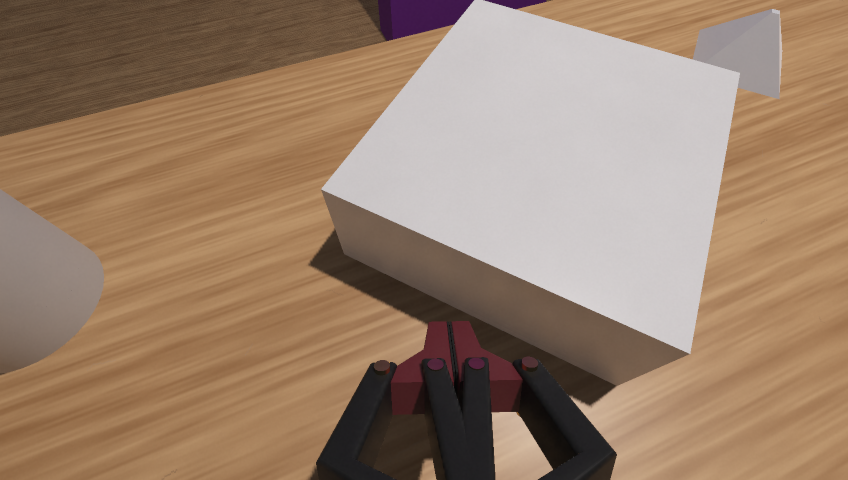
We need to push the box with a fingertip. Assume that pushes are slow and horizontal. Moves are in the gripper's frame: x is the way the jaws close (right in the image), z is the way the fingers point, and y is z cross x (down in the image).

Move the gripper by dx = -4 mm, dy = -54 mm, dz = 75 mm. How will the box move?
It slides, and turns clockwise by about 25° (seen from above).
